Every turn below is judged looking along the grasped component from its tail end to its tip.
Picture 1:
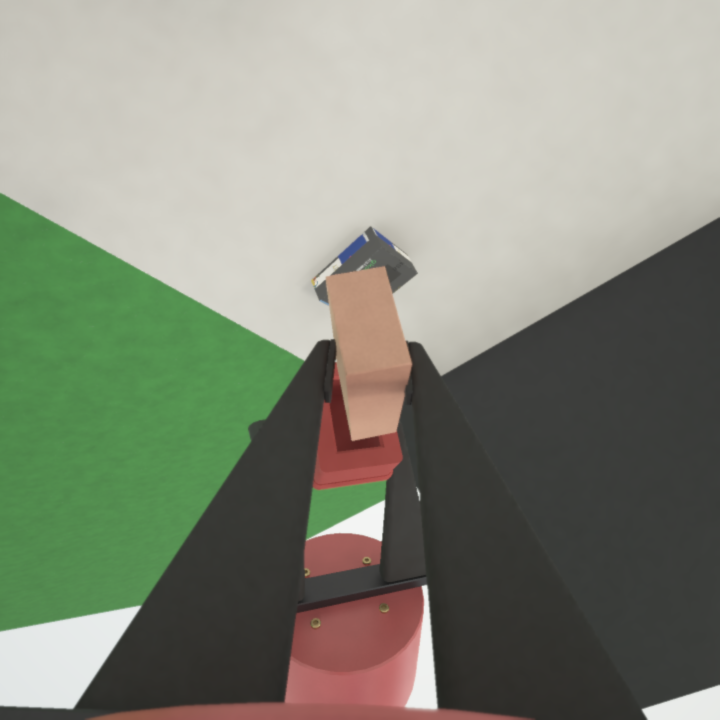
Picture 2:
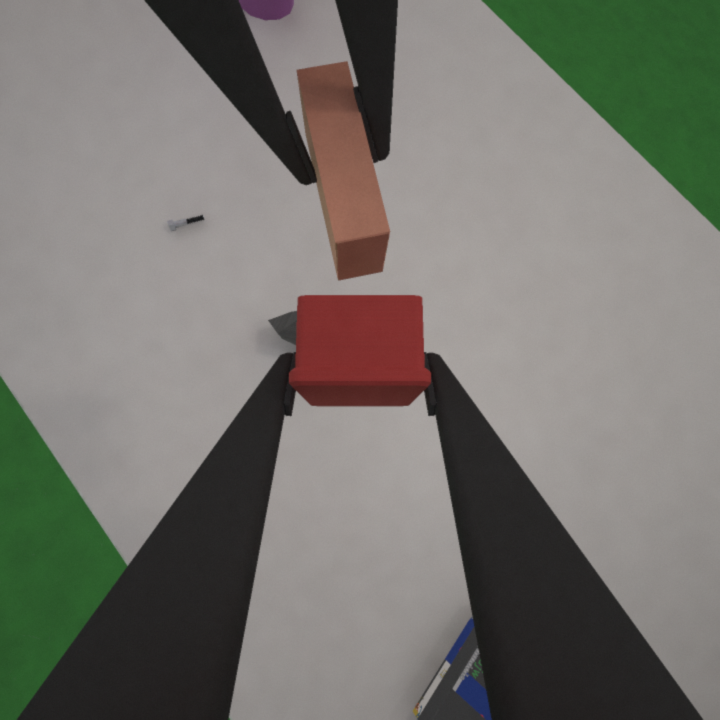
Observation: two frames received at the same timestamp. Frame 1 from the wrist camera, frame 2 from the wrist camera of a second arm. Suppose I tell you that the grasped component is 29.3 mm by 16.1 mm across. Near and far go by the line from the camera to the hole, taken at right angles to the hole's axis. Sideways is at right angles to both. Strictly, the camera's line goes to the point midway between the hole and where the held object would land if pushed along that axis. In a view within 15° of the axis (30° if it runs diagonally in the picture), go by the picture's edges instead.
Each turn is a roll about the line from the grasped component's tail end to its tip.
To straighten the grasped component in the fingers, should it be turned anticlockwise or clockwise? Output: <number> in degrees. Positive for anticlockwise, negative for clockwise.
-13
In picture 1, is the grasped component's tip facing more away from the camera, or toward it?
away
